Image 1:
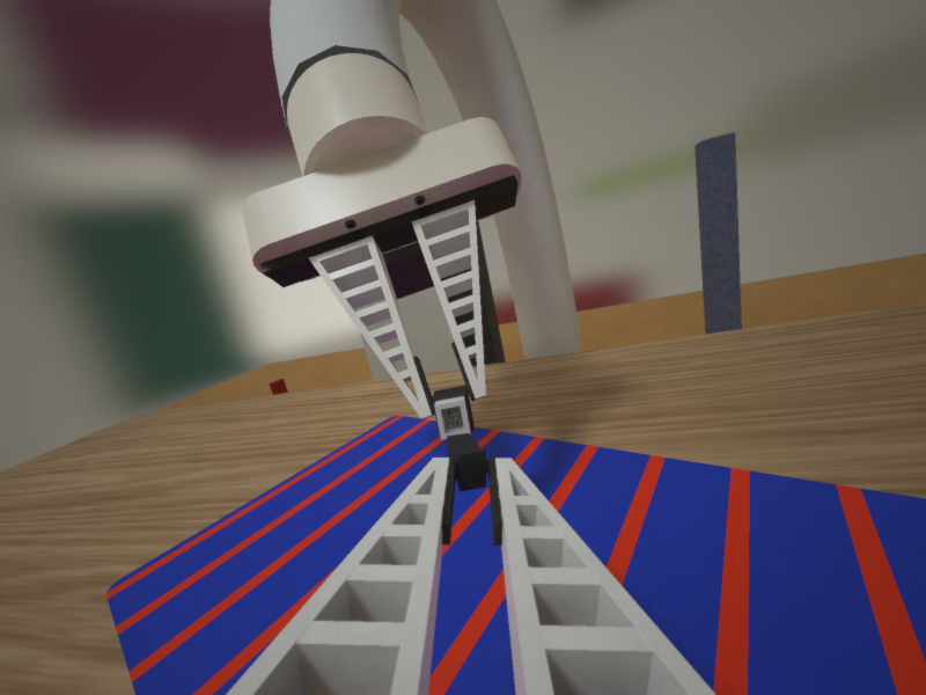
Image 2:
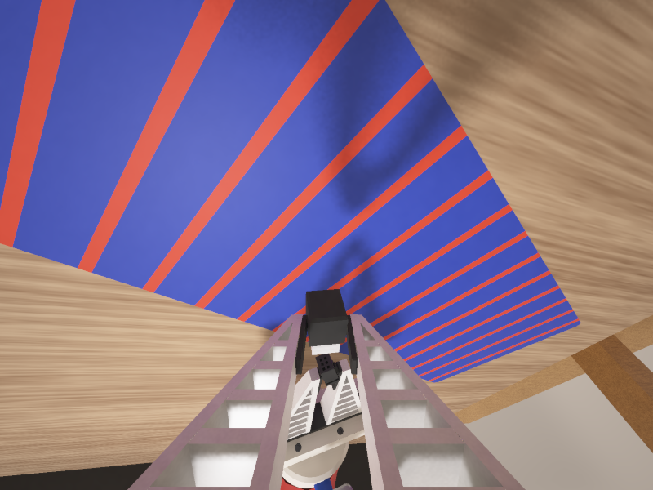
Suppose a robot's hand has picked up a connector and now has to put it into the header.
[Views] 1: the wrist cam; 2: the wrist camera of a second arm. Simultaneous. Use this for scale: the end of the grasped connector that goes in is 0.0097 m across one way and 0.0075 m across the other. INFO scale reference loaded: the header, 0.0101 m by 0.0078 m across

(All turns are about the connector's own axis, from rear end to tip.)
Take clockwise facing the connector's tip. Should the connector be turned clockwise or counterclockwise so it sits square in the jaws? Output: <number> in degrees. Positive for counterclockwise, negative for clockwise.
1

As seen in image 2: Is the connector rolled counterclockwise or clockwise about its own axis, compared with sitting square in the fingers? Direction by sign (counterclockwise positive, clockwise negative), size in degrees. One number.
-1

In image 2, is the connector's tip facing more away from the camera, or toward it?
Toward
